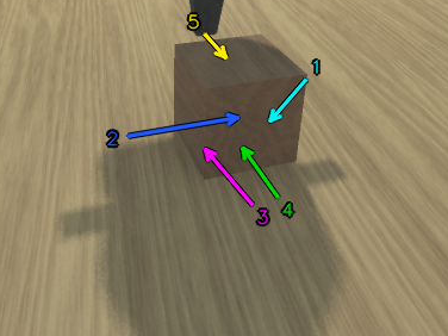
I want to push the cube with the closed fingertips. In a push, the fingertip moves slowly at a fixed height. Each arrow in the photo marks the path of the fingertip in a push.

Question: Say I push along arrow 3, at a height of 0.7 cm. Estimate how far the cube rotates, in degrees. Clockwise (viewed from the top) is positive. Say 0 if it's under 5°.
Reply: 15
